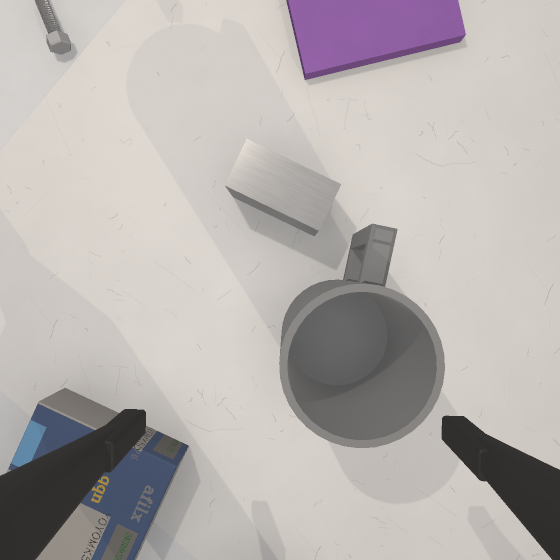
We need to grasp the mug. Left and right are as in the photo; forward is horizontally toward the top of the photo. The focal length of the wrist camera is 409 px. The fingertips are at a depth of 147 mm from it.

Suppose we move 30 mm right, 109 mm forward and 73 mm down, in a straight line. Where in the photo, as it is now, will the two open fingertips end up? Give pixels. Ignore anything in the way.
(248, 168) and (447, 171)

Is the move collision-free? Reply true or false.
true
